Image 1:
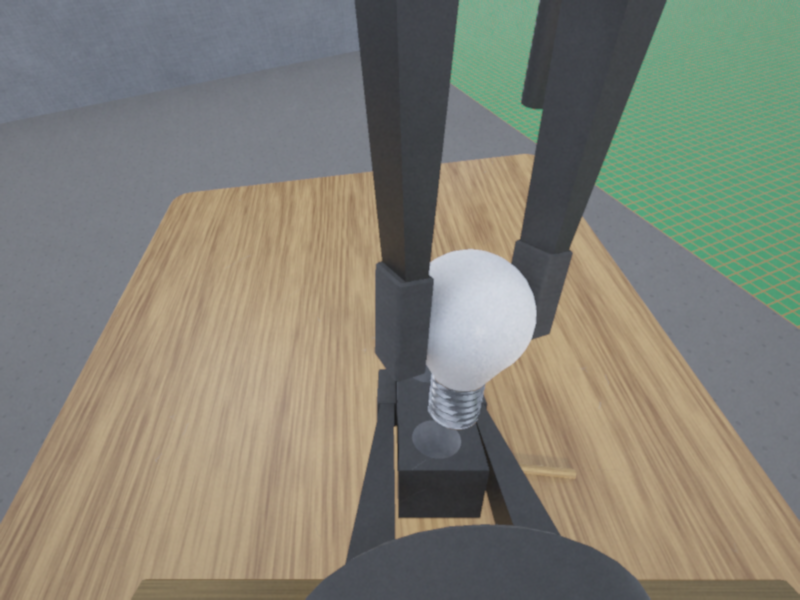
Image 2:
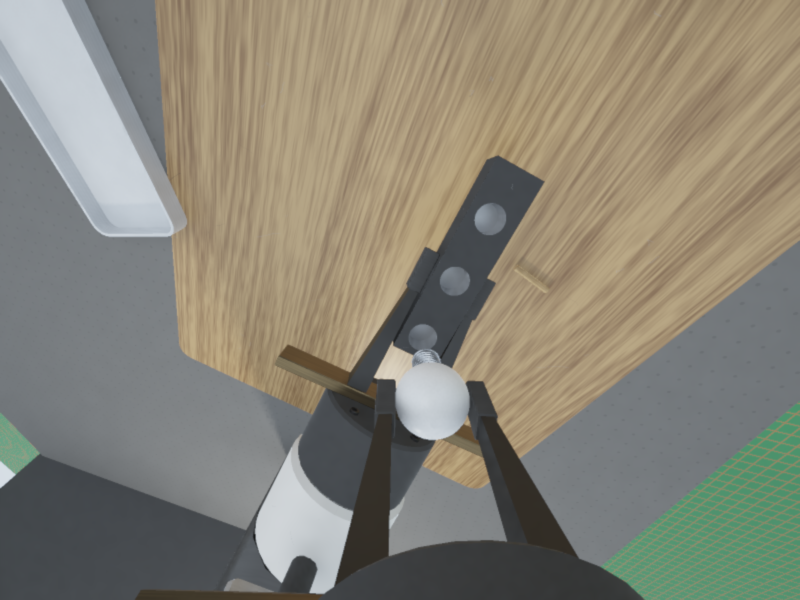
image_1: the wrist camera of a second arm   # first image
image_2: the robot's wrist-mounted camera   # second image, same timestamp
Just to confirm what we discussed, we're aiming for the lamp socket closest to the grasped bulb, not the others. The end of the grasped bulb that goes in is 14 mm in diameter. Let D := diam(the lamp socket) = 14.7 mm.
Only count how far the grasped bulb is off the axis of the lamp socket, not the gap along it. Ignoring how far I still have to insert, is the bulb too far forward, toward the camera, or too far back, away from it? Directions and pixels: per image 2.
It's too far back.

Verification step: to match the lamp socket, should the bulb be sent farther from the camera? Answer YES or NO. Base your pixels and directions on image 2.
NO

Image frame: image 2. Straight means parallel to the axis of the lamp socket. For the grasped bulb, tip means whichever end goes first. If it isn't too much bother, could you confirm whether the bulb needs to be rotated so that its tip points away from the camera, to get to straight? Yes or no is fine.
Yes

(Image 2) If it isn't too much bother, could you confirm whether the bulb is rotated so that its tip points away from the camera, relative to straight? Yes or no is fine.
No
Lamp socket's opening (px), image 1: [436, 438]
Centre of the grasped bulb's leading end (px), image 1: [453, 411]
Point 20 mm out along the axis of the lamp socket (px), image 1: [441, 386]
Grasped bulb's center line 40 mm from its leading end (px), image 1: [473, 279]
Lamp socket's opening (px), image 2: [422, 337]
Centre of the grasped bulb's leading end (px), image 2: [425, 360]
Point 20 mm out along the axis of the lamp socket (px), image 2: [425, 354]
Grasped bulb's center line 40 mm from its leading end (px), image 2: [434, 413]
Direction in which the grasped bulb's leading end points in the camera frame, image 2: [0.01, -0.32, 0.95]
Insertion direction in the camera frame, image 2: [0.01, -0.28, 0.96]
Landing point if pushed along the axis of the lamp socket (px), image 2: [423, 347]
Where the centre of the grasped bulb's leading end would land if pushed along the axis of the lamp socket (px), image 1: [448, 451]
